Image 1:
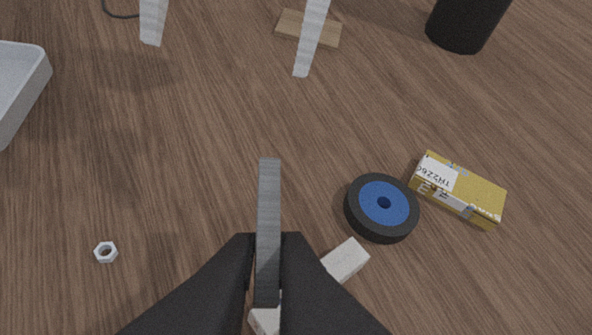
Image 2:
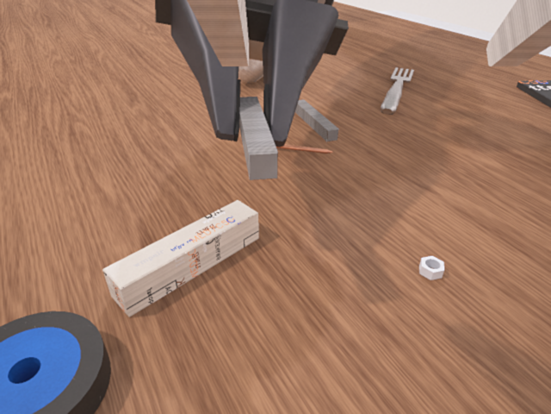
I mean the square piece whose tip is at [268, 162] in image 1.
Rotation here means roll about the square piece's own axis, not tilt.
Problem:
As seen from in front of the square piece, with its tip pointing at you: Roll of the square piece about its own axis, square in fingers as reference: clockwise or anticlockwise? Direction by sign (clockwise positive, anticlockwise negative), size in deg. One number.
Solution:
-11.0
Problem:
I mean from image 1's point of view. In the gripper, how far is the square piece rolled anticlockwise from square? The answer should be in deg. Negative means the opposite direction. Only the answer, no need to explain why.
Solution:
-11.0
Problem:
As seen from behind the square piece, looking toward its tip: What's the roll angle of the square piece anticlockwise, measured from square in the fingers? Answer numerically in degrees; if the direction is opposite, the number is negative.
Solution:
-11.0
